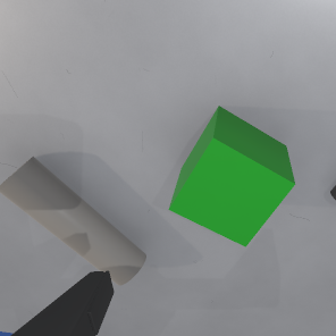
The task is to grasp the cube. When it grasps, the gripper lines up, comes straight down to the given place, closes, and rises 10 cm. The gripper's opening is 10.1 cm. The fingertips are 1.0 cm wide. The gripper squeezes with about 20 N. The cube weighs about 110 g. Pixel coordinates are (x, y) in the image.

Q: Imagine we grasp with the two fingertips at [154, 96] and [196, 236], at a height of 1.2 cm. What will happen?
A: It slips out as the fingers close.
